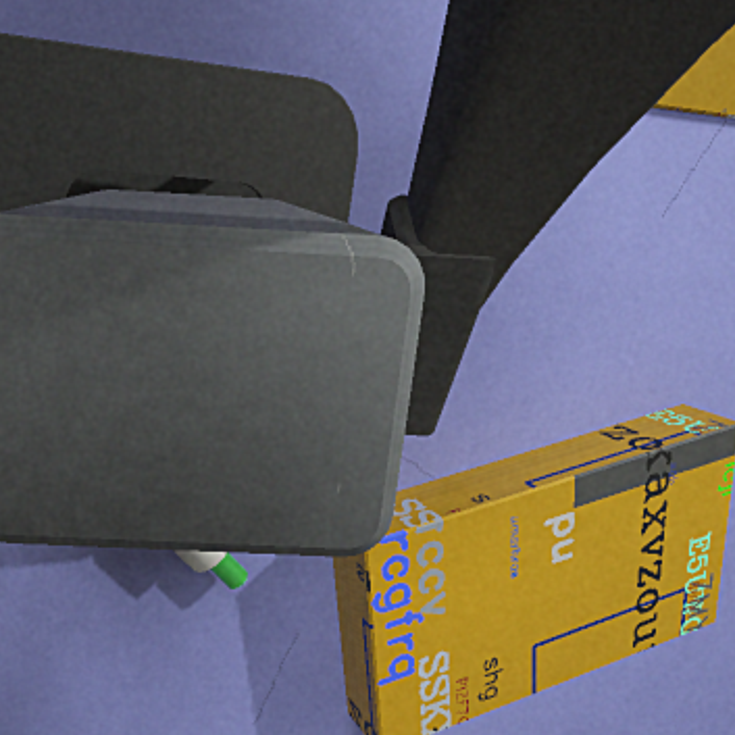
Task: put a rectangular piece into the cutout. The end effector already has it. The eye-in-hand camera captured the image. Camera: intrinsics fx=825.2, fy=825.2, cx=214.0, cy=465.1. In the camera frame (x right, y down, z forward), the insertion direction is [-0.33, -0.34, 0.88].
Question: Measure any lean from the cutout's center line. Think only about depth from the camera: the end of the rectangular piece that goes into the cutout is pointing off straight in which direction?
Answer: Away from the camera
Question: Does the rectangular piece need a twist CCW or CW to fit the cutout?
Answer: It needs a 2° twist CW.
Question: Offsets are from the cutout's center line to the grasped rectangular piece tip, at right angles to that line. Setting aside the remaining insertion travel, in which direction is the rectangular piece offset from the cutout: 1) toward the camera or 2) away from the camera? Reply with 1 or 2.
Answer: 1
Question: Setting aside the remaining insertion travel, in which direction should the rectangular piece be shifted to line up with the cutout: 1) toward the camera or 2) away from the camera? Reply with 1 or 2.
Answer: 2
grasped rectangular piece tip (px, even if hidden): (188, 271)
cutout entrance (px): (167, 259)
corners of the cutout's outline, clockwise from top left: (66, 166), (270, 185), (254, 340), (61, 335)
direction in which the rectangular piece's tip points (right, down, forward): [-0.02, -0.34, 0.94]
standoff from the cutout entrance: 15 mm
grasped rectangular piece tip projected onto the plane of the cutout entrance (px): (161, 259)
